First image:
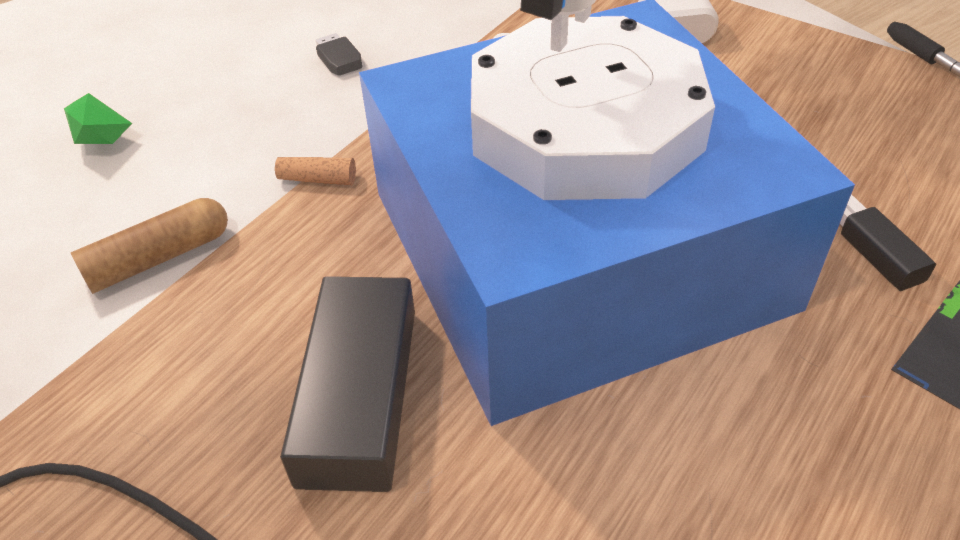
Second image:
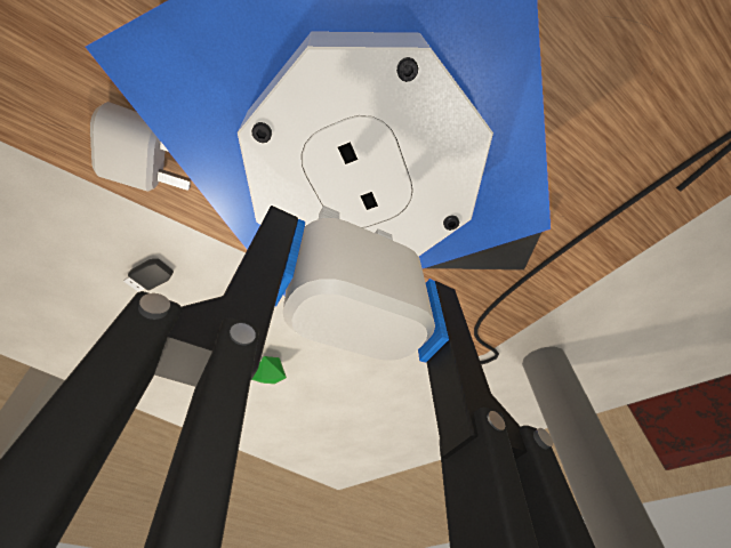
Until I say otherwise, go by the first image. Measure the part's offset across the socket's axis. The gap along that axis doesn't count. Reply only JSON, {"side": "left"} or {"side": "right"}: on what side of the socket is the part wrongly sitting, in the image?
{"side": "left"}
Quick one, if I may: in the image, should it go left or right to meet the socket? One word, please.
right
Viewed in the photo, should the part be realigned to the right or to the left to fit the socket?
Right
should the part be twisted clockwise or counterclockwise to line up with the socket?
clockwise
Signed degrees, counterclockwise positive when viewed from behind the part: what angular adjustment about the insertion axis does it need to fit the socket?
-40
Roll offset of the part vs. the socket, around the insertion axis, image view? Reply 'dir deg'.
ccw 40
